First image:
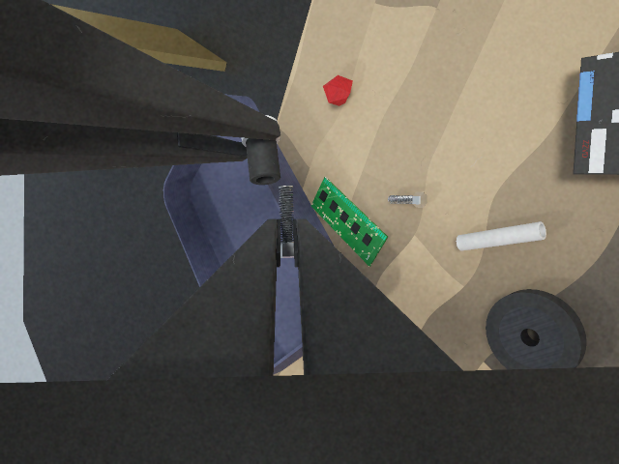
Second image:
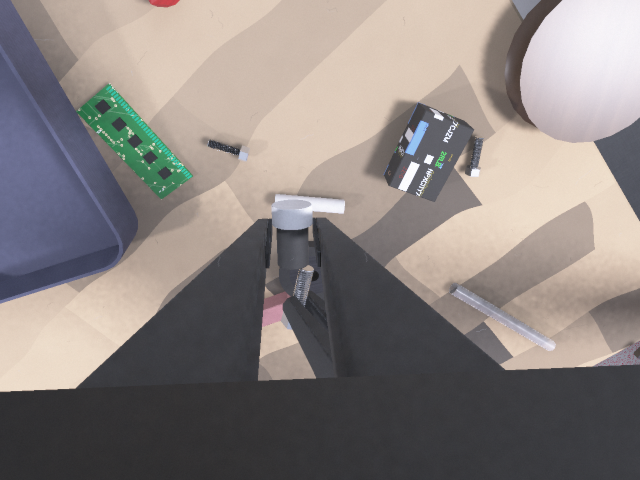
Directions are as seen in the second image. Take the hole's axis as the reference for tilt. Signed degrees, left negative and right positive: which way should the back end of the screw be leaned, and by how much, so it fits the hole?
+13°

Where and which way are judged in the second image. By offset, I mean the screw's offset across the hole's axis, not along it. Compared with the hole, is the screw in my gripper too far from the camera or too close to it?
It's too far from the camera.

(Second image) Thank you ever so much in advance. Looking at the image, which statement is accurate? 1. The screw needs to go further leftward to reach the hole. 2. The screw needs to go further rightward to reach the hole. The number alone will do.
1

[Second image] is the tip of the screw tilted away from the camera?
no

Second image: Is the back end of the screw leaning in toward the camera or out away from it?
away
